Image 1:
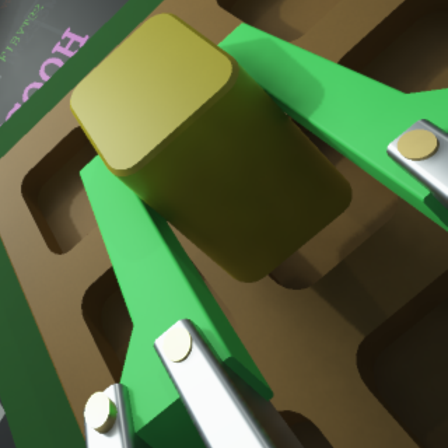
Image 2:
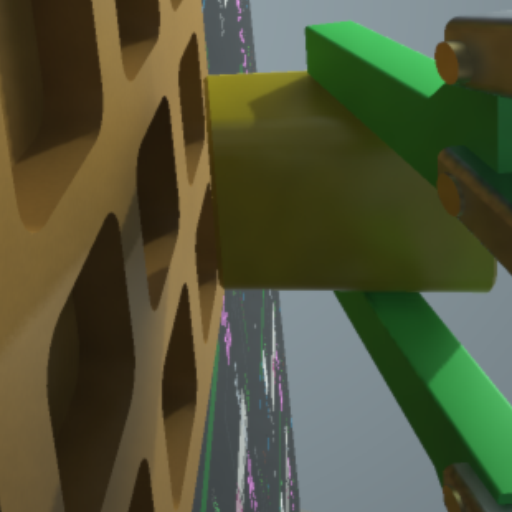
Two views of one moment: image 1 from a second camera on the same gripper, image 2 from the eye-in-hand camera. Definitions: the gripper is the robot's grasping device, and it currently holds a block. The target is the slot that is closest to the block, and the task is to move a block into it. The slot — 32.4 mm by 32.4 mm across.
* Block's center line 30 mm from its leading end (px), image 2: (382, 171)
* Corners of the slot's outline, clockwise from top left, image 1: (194, 190), (288, 105), (413, 199), (292, 302)
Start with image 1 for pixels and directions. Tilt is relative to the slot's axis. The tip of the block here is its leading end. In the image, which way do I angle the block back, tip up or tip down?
Tip up
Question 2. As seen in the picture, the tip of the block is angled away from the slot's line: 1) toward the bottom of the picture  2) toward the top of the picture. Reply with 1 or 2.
1
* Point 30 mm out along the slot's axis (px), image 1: (230, 136)
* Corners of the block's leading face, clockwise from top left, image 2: (202, 73), (213, 205), (219, 296), (206, 134)
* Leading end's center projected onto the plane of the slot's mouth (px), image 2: (157, 172)
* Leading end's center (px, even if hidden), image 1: (255, 194)
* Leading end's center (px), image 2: (210, 174)
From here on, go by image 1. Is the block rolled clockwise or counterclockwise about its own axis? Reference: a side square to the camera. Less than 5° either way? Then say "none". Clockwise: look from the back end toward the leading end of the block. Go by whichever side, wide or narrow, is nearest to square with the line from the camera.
none
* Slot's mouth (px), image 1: (290, 194)
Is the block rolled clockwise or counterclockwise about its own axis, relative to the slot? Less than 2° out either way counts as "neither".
neither
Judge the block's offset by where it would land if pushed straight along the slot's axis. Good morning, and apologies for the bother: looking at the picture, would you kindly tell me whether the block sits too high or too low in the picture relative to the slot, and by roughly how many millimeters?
Too low, by 2.4 mm
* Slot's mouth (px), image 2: (160, 196)
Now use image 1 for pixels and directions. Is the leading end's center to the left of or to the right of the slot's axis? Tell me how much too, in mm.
Left, 4.9 mm
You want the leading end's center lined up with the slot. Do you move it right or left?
Right
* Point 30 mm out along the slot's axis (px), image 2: (326, 205)
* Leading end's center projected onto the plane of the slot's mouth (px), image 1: (274, 212)
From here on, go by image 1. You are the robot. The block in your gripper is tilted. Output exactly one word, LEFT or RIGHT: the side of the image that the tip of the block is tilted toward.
RIGHT
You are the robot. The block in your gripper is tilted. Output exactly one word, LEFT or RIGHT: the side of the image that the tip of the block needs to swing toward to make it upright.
LEFT
